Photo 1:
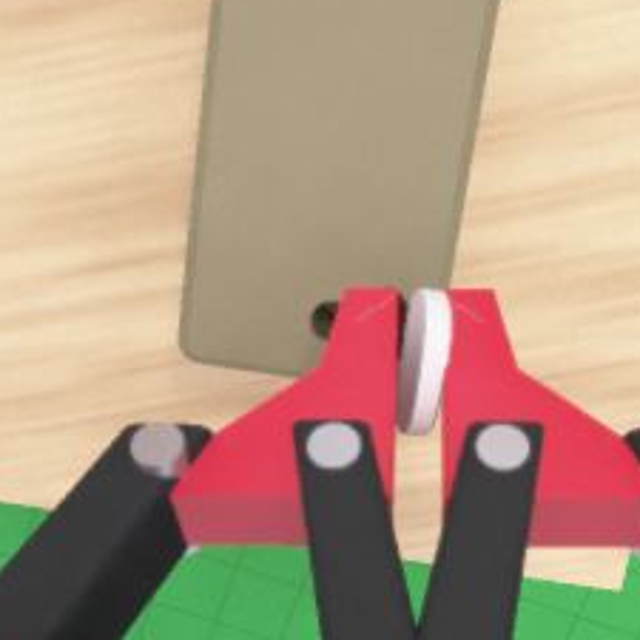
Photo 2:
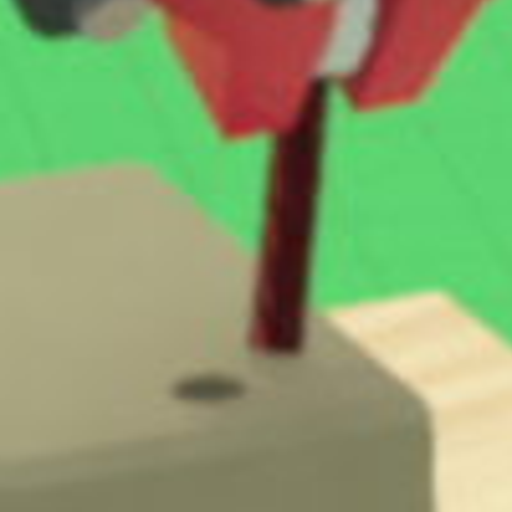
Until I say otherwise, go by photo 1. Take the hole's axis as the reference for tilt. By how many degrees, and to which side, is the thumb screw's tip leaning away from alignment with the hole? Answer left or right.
10 degrees, left
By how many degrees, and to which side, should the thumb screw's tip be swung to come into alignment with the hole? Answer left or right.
10 degrees, right
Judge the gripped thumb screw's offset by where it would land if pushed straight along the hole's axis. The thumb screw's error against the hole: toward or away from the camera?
Toward
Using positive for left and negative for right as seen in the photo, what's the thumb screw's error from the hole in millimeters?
-5.7 mm
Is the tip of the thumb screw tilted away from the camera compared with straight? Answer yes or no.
yes
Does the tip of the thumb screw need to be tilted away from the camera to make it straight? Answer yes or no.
no
